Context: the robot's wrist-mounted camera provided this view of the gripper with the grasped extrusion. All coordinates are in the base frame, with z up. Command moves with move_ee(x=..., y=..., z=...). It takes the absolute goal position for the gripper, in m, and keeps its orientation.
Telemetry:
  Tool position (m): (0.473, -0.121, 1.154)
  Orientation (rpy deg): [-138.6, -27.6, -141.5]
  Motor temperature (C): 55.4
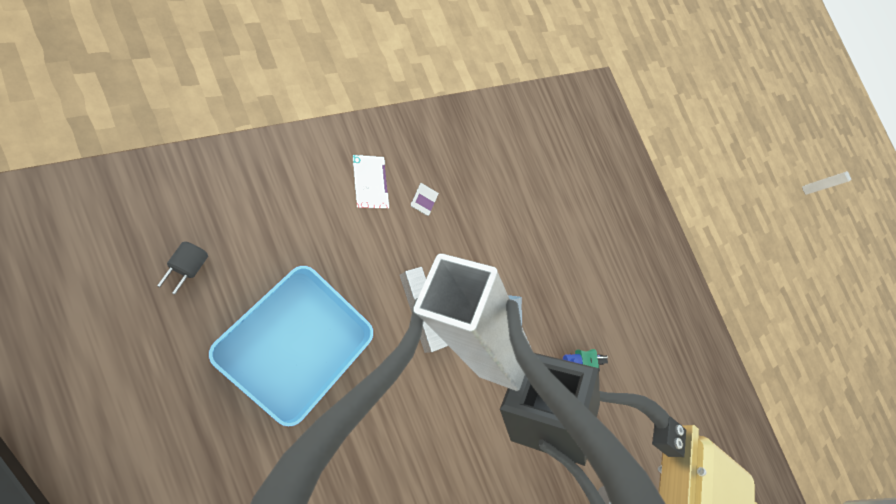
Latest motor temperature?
55.4 C
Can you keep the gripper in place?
move_ee(x=0.473, y=-0.121, z=1.154)
